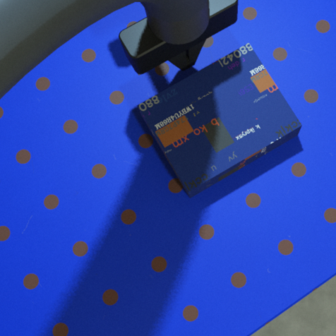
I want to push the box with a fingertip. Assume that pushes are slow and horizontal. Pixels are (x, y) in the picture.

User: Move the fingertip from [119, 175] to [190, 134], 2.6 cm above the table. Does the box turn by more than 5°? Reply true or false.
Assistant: false
